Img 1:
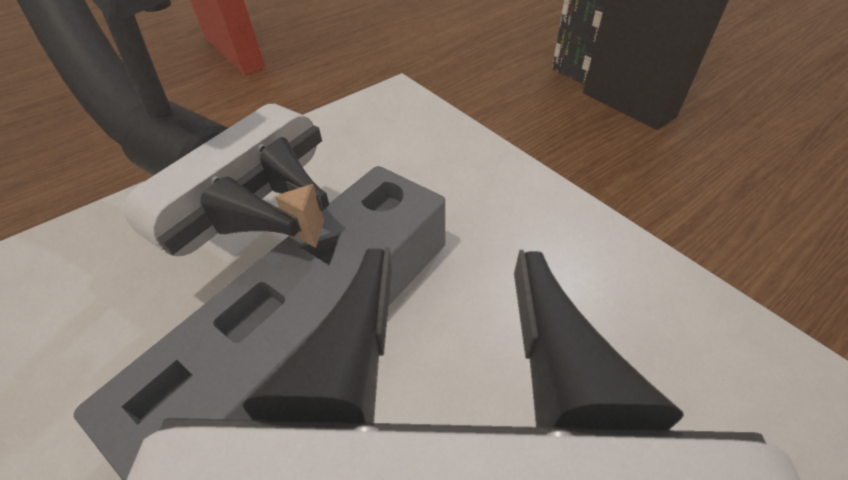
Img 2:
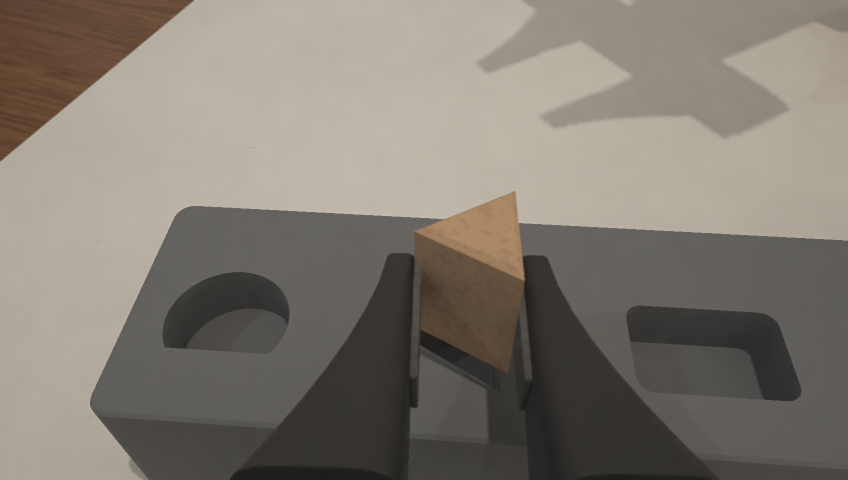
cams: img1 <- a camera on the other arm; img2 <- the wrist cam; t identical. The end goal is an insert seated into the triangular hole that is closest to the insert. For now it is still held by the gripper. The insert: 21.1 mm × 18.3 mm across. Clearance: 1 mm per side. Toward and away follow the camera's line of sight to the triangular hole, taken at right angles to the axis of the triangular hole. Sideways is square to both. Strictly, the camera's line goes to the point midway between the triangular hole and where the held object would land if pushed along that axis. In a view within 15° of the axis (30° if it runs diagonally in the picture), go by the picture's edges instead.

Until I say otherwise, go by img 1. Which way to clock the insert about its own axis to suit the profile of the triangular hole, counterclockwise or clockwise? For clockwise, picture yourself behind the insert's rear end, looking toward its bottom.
Clockwise

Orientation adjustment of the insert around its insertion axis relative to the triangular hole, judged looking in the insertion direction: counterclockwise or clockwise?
clockwise

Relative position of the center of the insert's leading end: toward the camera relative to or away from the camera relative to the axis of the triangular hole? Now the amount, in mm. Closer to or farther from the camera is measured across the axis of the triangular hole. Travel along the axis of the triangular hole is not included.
Away, 4 mm

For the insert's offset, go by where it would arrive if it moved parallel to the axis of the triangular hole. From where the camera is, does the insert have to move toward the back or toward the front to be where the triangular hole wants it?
front

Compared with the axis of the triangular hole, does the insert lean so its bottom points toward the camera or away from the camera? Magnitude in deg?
0°
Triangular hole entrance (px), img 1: x=322, y=247
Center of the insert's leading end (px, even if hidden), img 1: x=310, y=234
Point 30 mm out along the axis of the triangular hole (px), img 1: x=311, y=211
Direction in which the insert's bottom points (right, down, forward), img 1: [0.04, 0.66, 0.75]
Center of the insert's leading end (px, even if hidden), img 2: x=474, y=330
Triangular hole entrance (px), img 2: x=463, y=335
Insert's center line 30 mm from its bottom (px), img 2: x=484, y=233
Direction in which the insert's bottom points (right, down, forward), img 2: [0.00, 0.67, 0.74]
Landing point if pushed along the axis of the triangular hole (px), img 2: x=472, y=356
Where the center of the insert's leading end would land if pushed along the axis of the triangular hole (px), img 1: x=314, y=245

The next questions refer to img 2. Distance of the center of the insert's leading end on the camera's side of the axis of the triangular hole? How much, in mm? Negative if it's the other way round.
5
